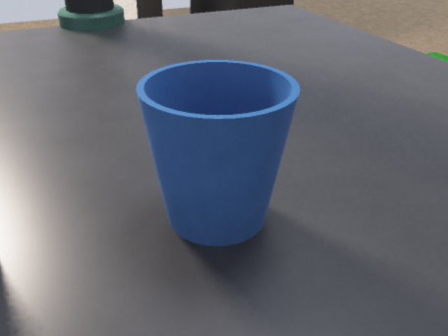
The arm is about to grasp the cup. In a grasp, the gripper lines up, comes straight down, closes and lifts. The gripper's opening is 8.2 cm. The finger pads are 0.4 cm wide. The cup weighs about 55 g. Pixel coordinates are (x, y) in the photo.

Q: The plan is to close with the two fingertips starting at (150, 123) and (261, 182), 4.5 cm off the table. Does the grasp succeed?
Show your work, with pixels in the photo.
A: Way in: clear.
The fingers overlap it by 3.1 cm from their tips.
Width at the pads: 7.3 cm
Once gripped, the pads press on it about 5° from head-on.
Weight: about 55 g
Center of mass: (216, 159), 1.1 cm horizontally from the middle of where it's gripped
The pads can hold that.
Answer: Yes
